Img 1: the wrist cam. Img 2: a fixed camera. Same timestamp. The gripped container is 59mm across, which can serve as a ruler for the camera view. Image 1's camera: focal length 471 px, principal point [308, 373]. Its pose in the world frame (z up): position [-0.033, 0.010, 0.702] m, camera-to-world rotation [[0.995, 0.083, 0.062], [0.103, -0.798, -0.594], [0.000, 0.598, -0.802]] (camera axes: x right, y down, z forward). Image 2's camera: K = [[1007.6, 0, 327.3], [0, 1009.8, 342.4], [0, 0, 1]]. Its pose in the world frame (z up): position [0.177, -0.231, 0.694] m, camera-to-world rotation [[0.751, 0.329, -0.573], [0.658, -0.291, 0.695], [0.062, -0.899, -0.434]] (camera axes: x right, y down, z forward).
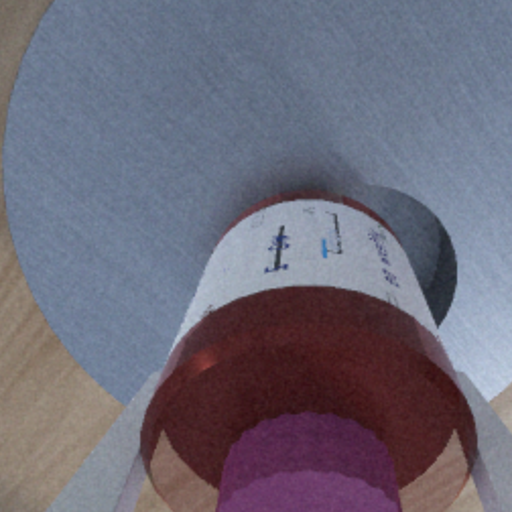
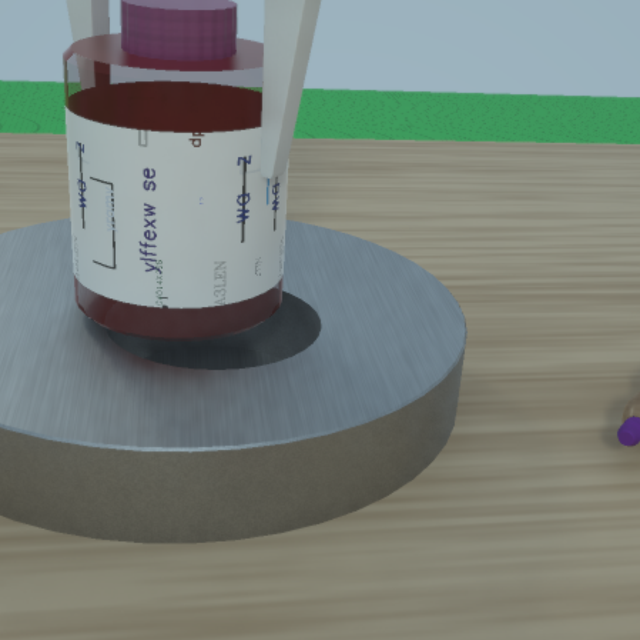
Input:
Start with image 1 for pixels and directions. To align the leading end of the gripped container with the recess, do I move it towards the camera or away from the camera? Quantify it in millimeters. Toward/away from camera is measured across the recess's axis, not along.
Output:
2.0 mm away
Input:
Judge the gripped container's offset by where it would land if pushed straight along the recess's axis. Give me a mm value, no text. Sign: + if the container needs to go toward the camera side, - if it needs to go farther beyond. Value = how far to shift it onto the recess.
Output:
-2.0
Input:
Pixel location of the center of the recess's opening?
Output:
[354, 289]
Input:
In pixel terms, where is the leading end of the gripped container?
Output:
[308, 291]
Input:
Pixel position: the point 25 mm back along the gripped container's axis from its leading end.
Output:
[308, 336]
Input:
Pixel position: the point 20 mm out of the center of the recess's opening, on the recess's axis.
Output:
[360, 324]
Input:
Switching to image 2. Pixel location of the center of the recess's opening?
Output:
[214, 320]
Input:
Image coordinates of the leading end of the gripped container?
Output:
[180, 299]
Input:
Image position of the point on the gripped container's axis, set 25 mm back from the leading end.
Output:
[179, 217]
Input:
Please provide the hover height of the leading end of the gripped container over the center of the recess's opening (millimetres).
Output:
2.0
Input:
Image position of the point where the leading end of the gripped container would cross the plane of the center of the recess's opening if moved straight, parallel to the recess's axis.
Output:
[180, 306]
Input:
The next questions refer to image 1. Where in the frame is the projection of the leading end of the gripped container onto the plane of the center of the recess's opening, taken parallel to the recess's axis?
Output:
[308, 288]
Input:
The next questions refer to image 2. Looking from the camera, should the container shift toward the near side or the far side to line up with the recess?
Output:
Near side
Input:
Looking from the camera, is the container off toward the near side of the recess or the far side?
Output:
Far side
